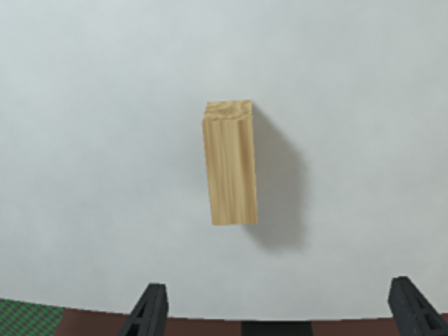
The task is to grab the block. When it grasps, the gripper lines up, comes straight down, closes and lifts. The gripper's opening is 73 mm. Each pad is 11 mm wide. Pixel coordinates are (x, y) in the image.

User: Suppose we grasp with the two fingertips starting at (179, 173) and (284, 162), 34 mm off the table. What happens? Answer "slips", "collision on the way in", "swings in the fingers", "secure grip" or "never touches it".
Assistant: secure grip
